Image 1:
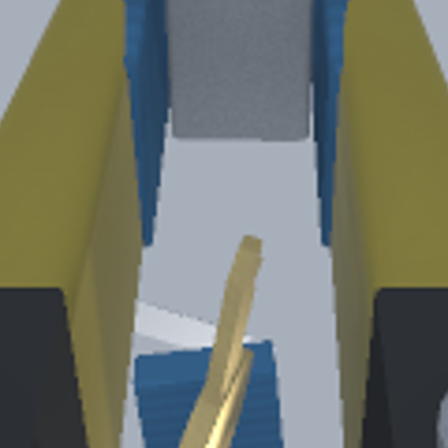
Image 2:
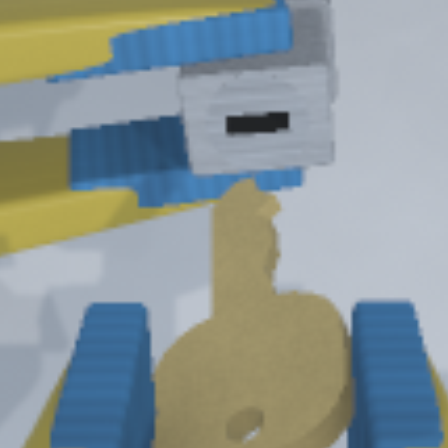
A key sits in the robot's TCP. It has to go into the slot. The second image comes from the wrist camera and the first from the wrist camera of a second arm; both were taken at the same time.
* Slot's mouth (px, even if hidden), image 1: [242, 90]
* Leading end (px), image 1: [251, 243]
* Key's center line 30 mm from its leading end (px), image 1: [213, 420]
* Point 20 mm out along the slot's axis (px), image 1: [243, 232]
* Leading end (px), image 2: [246, 187]
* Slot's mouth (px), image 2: [257, 123]
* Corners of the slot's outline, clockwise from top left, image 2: [225, 116], [288, 110], [290, 130], [227, 136]
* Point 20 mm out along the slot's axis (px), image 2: [256, 190]
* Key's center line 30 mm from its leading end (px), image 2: [250, 366]
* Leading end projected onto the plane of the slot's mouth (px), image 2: [249, 117]
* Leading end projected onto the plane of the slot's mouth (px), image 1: [250, 95]
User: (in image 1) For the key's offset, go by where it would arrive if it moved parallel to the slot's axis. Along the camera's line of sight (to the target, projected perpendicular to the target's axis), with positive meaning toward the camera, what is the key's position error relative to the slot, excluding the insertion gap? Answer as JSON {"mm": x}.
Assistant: {"mm": 1}
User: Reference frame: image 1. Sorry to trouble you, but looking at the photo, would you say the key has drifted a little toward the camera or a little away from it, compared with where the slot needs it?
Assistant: toward
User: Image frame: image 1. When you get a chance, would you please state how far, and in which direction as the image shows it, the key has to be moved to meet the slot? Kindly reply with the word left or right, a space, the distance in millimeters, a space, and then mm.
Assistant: left 1 mm
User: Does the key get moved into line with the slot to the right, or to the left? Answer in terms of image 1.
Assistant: left
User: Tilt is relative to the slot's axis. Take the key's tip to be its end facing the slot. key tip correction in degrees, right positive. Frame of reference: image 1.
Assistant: -10
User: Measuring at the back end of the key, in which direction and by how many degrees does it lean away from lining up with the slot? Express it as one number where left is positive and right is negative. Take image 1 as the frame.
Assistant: +10°
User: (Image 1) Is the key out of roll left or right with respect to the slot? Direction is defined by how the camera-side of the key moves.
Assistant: Left
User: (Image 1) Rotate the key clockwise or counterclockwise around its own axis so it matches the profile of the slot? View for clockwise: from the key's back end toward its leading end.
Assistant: Clockwise
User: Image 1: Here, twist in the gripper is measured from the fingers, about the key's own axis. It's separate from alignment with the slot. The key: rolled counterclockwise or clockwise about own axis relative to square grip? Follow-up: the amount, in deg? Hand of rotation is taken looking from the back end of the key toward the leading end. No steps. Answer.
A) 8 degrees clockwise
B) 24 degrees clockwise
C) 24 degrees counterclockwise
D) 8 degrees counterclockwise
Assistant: C
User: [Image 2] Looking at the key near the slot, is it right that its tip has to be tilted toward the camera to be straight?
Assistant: No
